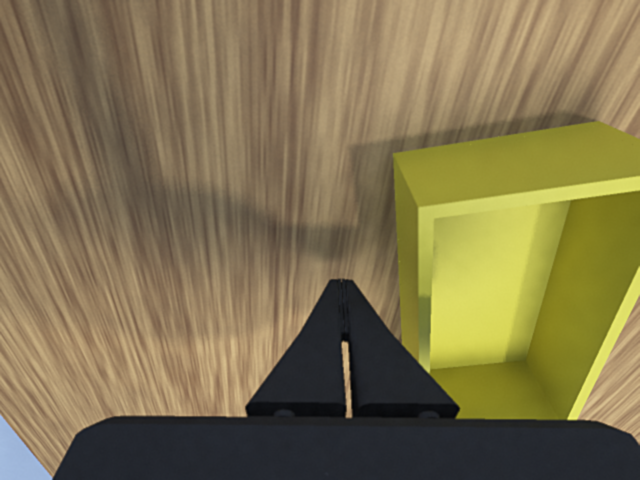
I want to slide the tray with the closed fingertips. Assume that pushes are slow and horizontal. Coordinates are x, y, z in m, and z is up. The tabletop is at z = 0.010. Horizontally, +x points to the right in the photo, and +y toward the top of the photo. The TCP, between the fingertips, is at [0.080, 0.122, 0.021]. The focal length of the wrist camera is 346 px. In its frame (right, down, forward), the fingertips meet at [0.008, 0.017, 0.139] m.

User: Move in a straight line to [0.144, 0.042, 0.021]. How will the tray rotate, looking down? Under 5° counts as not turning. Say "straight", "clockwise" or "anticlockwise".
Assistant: anticlockwise

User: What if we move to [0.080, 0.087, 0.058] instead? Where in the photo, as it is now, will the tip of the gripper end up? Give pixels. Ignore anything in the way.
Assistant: [342, 419]

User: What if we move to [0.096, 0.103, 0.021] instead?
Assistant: [377, 315]
